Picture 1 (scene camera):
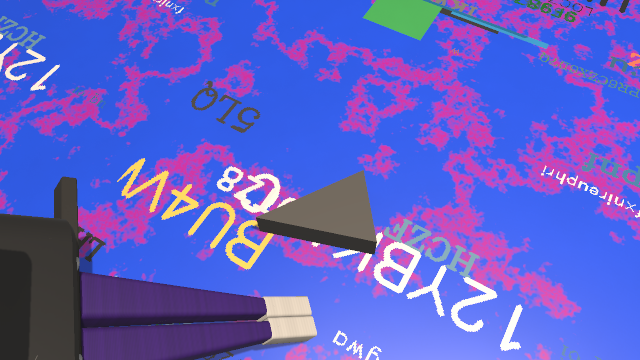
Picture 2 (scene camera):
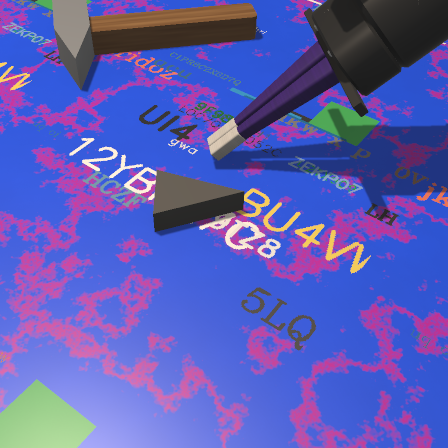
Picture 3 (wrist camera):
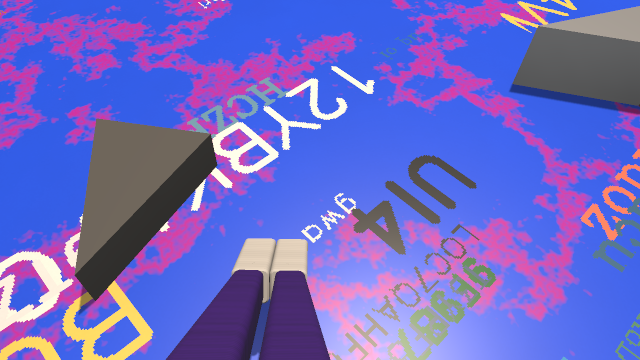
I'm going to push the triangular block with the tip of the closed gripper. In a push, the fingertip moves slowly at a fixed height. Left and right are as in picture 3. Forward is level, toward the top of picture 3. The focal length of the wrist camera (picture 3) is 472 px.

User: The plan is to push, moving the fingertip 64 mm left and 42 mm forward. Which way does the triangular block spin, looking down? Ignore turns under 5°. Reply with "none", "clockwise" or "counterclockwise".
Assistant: counterclockwise
